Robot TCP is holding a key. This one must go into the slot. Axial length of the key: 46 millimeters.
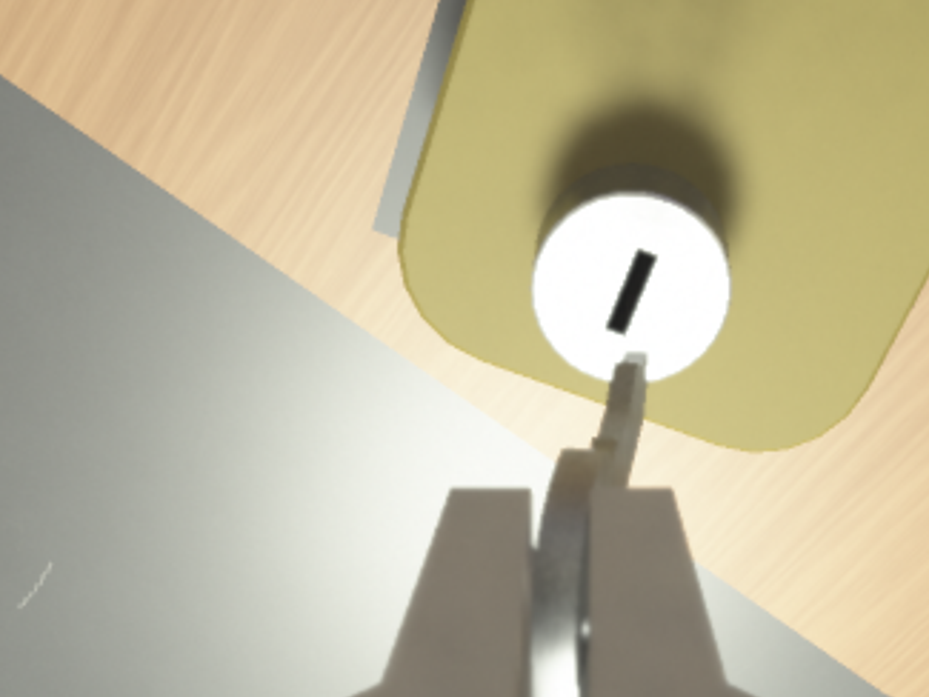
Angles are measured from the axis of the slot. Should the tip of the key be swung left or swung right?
It should be swung left.
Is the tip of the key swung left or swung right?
It's swung right.
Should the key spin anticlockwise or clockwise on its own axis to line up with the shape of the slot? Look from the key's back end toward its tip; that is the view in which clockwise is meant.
clockwise
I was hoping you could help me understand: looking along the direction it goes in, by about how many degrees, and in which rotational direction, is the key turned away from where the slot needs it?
20.9° counterclockwise
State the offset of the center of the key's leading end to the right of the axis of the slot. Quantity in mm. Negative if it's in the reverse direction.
+1
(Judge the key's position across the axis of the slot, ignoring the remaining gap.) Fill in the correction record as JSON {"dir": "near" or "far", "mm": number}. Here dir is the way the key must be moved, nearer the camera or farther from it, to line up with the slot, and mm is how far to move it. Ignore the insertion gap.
{"dir": "near", "mm": 3}
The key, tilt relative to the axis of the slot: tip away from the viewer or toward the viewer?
toward
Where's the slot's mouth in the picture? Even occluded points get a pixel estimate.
[631, 292]
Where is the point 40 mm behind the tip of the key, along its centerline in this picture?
[567, 625]
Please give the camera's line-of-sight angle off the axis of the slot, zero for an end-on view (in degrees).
22.0°
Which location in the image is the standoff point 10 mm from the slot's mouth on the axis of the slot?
[630, 336]
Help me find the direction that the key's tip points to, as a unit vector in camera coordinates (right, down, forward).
[0.14, -0.63, 0.77]
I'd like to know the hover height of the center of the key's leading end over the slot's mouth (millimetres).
9 mm
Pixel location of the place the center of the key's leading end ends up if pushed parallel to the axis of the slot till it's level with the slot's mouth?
[636, 322]
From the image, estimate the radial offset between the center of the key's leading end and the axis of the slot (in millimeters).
3 mm
